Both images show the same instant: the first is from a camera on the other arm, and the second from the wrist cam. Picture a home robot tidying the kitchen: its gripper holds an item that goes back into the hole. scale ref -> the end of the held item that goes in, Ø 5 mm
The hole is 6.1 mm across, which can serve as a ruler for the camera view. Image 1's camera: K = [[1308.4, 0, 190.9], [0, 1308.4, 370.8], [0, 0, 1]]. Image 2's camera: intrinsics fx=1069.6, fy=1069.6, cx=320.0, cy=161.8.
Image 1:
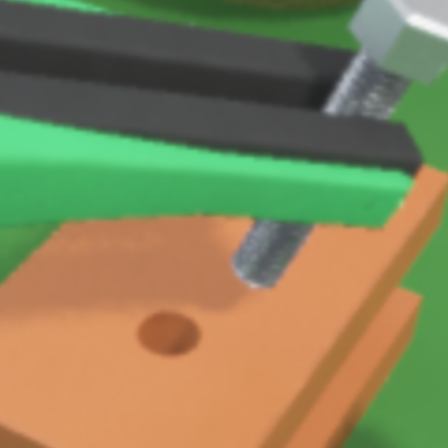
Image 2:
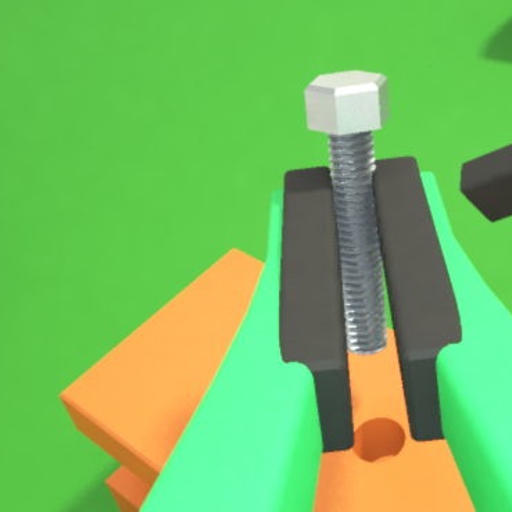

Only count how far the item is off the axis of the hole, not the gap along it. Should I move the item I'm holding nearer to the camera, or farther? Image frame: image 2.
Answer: I should move it nearer.
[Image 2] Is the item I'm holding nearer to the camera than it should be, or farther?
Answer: It's farther than it should be.
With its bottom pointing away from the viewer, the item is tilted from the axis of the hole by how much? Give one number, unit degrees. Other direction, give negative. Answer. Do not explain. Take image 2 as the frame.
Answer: -18
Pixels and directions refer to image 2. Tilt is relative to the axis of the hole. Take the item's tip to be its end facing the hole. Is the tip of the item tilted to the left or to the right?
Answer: The tip is tilted to the left.
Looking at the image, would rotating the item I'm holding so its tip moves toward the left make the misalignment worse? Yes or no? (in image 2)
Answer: Yes
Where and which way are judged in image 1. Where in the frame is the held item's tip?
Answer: (254, 271)
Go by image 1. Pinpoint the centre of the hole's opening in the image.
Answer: (169, 333)
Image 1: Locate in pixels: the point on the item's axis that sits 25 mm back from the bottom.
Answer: (391, 58)
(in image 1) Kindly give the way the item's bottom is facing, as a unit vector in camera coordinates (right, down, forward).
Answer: [-0.40, 0.62, 0.67]
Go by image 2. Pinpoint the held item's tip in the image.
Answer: (366, 345)
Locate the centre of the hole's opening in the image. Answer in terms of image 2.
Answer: (378, 439)
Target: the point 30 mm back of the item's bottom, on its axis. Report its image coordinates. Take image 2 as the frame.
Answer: (346, 87)
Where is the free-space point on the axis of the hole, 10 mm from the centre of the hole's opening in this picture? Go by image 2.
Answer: (362, 380)
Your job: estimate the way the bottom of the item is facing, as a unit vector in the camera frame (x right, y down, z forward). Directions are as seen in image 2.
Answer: [0.08, 0.95, 0.31]
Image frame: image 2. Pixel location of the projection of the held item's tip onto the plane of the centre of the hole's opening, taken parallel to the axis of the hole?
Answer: (376, 385)
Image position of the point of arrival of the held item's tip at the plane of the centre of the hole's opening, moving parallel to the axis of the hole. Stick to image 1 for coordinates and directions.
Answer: (248, 324)
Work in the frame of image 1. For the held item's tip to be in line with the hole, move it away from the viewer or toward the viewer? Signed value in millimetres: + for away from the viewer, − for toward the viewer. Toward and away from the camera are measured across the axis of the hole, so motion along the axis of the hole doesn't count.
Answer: -2.2
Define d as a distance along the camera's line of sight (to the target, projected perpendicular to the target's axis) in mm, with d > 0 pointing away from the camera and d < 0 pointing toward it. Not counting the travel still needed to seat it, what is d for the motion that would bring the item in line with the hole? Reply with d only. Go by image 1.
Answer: -2.2
